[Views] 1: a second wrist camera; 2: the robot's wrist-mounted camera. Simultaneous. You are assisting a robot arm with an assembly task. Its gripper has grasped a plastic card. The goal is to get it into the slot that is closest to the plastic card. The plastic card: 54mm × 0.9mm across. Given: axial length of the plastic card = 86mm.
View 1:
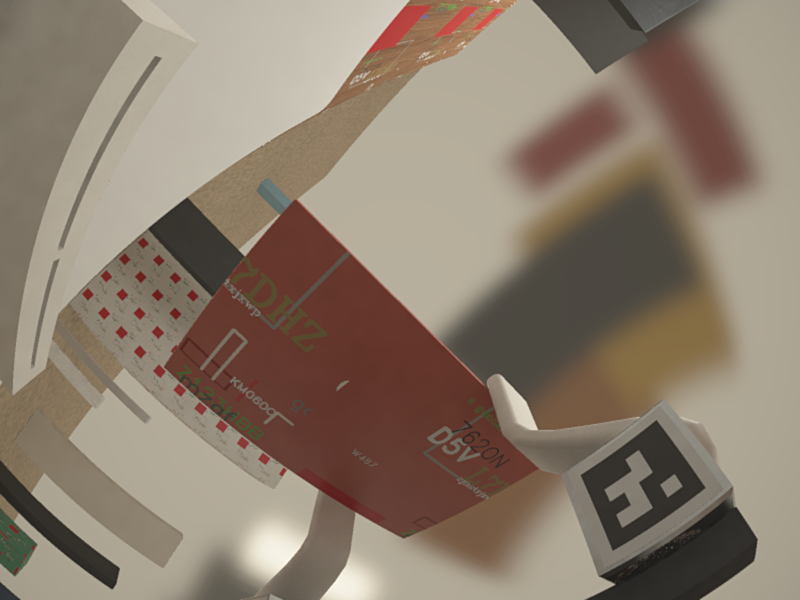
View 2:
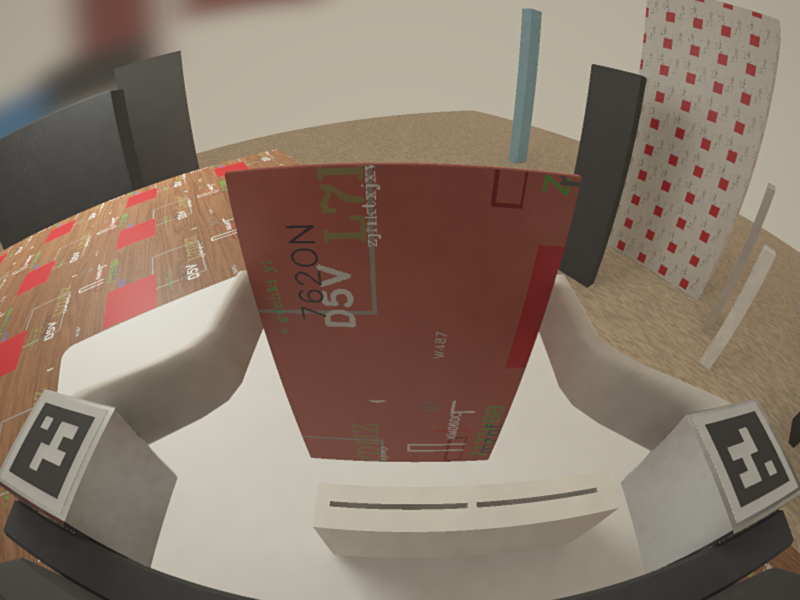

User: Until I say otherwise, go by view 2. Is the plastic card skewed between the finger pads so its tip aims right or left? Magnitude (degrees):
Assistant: 0°
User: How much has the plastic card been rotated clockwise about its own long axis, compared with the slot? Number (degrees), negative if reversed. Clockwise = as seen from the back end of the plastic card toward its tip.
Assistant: 0
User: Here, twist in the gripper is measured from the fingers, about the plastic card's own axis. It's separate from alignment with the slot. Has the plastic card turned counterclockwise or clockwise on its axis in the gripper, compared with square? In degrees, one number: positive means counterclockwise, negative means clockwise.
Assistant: 0
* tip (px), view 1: (214, 295)
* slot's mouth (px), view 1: (94, 163)
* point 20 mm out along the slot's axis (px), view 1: (142, 220)
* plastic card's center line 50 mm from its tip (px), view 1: (384, 441)
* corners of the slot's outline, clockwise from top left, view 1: (155, 55), (162, 57), (62, 249), (56, 251)
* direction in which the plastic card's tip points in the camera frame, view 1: [-0.69, -0.68, -0.26]
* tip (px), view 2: (399, 461)
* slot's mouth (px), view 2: (398, 506)
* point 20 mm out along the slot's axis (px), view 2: (399, 489)
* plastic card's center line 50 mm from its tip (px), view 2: (400, 346)
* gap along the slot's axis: 43 mm
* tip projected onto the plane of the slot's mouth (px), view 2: (398, 506)
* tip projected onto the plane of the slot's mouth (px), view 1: (94, 163)
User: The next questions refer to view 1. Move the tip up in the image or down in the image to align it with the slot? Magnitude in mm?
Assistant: 0 mm
